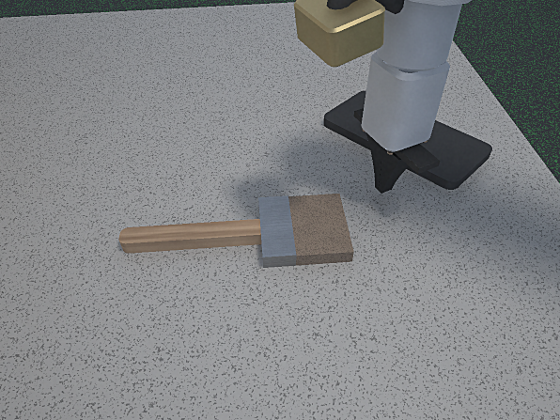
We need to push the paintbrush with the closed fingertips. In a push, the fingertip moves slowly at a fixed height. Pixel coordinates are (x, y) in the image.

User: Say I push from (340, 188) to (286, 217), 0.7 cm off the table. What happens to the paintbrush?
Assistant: It slides, and turns clockwise by about 10° (seen from above).
